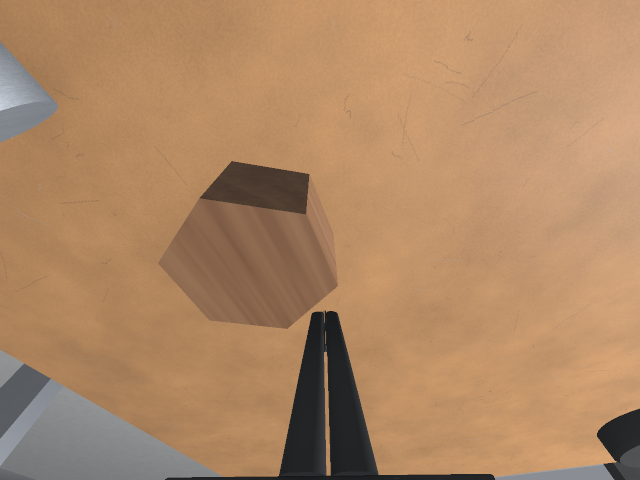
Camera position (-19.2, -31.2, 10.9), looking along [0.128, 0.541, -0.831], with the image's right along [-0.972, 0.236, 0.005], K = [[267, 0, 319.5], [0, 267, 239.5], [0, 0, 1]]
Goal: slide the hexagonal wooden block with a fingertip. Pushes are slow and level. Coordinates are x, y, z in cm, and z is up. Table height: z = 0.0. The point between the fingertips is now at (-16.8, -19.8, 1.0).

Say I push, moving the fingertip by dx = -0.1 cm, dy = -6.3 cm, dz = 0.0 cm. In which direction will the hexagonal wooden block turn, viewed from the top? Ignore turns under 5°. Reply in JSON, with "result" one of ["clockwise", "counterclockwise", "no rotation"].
{"result": "counterclockwise"}
